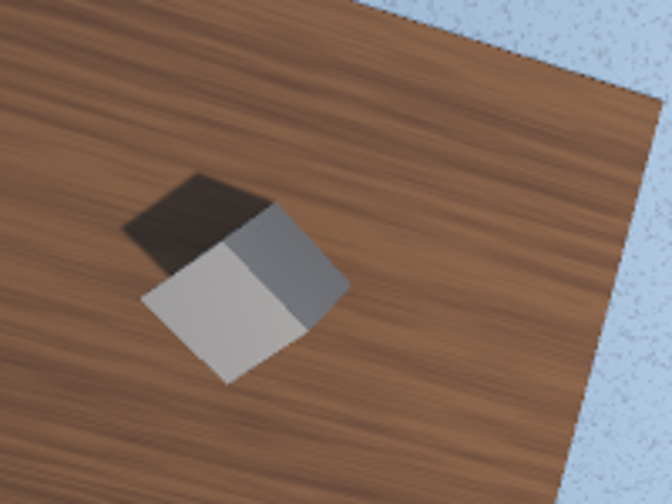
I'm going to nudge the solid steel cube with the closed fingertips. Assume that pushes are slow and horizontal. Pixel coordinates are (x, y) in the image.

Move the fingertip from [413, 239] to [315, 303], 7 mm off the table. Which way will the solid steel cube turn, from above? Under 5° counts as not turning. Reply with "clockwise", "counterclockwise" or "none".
clockwise
